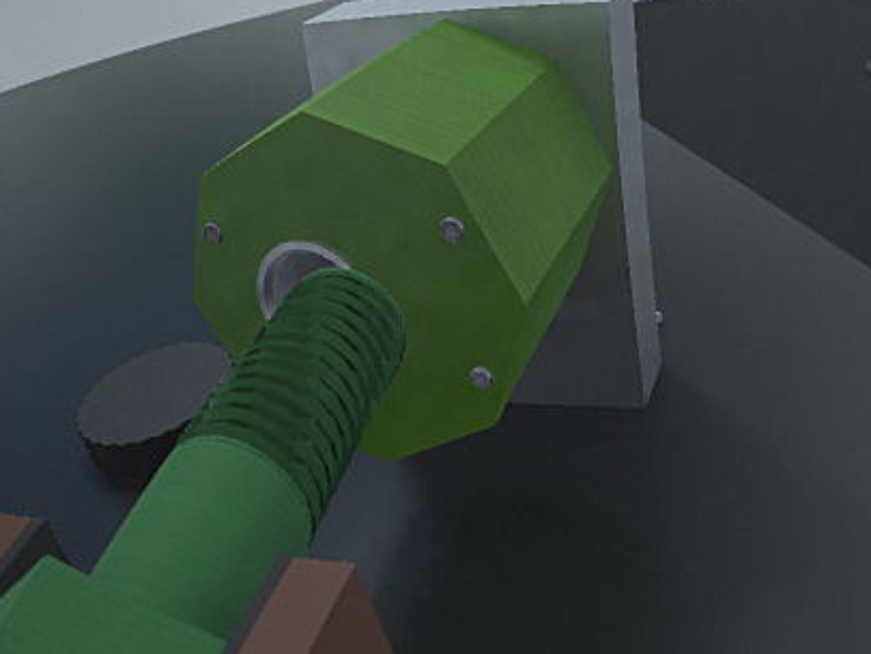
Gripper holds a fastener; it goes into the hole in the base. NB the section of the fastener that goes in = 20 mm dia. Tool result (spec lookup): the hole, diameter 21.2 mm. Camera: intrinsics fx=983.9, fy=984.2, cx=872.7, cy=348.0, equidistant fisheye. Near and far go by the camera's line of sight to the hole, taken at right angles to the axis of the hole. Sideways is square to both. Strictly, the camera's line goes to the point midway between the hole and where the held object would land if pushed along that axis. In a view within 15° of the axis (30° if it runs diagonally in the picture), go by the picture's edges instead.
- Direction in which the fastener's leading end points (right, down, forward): [-0.11, -0.51, 0.85]
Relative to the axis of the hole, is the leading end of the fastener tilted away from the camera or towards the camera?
Away
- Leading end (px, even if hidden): (347, 325)
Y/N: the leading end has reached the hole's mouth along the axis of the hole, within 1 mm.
No
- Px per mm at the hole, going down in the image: 4.9
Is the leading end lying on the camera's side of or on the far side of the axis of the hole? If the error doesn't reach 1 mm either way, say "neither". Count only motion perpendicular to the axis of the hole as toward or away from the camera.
Camera's side
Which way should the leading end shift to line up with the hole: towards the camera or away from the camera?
Away
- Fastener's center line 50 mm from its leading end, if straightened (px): (168, 560)
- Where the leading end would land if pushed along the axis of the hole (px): (444, 212)
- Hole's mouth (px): (313, 303)
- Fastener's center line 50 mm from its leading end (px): (207, 557)
